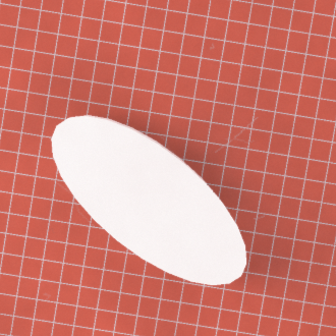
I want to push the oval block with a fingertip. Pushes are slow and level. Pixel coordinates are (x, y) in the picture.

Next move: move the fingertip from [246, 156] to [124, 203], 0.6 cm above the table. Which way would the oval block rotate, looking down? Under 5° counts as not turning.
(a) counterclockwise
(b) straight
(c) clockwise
b
